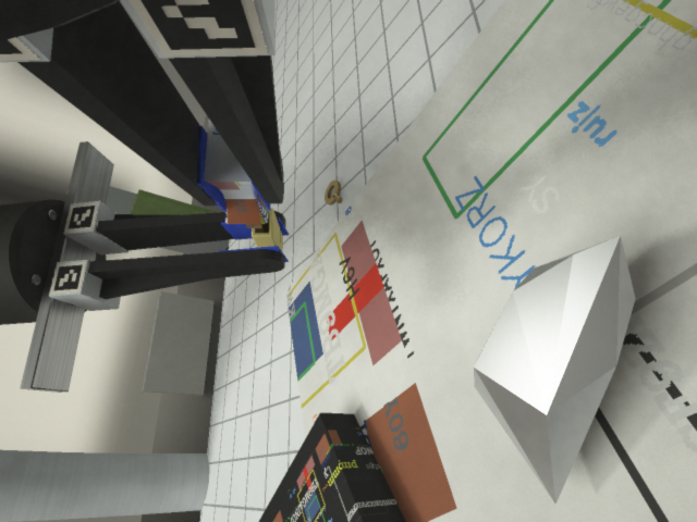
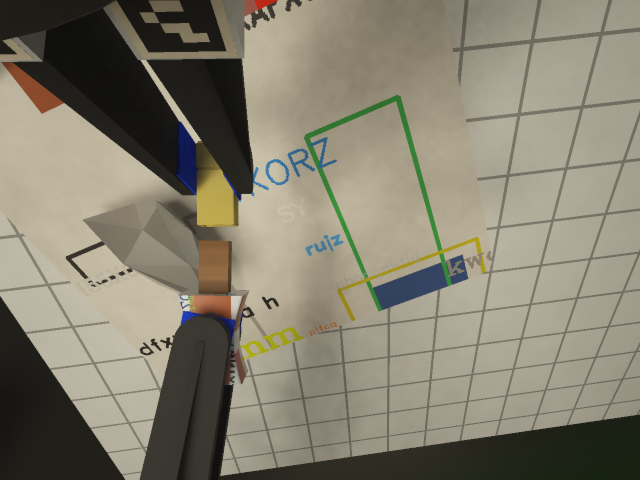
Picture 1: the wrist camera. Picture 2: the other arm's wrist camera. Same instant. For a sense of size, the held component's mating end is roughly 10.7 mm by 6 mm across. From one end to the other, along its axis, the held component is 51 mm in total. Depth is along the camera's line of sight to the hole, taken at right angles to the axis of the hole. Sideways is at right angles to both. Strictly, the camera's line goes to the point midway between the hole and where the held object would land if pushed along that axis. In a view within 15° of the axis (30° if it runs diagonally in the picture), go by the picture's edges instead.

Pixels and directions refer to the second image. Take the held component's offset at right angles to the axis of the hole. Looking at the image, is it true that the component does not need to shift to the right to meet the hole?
No
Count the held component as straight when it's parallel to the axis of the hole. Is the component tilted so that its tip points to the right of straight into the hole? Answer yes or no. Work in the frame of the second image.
yes
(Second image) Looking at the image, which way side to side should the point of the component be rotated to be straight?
Left
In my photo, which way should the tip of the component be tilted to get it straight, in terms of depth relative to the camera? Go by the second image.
Away from the camera
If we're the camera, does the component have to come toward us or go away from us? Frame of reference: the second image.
away from us
